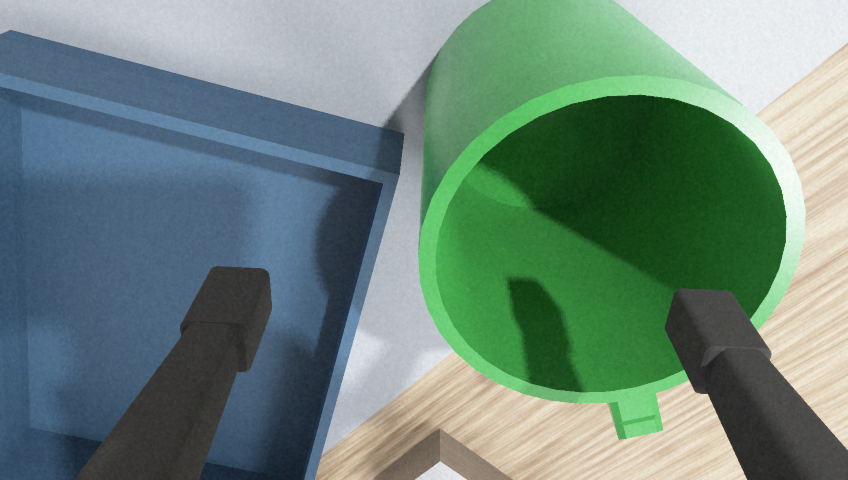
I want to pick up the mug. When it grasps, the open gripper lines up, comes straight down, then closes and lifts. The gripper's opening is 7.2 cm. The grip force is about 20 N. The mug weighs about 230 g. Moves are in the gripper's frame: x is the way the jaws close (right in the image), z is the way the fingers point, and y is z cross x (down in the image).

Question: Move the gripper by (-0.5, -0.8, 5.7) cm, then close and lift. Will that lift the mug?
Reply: Yes.

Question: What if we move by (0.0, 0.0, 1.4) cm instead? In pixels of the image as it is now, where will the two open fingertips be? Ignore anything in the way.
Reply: (286, 250) and (647, 268)

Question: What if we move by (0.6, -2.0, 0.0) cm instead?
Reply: (300, 193) and (732, 214)

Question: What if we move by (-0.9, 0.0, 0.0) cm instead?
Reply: (224, 288) and (621, 307)

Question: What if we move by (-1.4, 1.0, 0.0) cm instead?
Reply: (197, 330) and (580, 348)

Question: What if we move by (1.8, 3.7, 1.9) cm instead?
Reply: (378, 378) and (685, 393)

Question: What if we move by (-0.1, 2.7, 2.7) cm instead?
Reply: (301, 319) and (605, 334)
